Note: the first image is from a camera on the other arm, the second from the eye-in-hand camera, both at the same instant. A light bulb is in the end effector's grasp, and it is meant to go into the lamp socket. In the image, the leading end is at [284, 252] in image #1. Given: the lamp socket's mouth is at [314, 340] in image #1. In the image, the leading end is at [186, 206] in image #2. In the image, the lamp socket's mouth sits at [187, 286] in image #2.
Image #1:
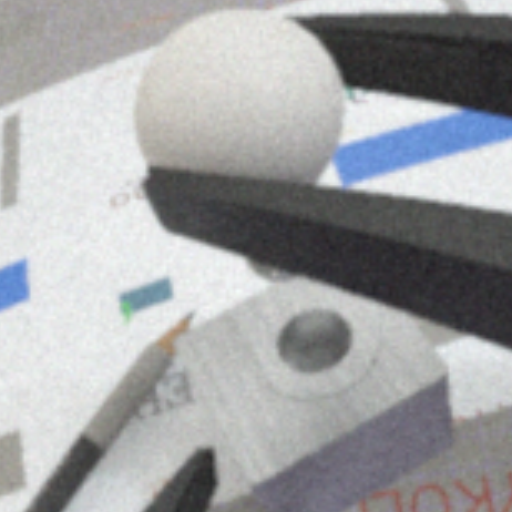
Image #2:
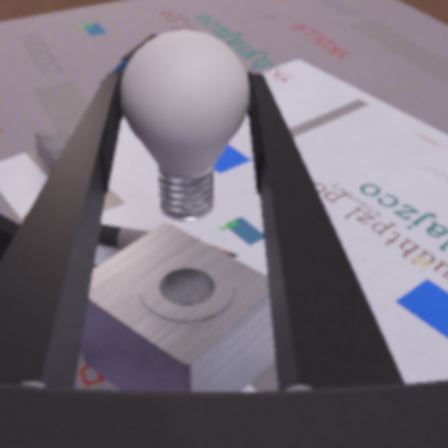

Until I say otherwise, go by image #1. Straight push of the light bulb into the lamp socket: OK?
Yes. It's lined up and straight, so slide it straight in.
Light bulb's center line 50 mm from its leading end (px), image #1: [221, 57]
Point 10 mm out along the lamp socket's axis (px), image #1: [306, 316]
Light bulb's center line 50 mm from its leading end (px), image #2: [184, 55]
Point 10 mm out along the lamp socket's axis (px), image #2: [186, 263]
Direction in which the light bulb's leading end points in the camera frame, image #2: [0.00, 0.90, 0.43]
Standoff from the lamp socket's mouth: 33.2 mm
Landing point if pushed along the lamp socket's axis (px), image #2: [187, 286]
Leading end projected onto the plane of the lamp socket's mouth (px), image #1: [314, 339]
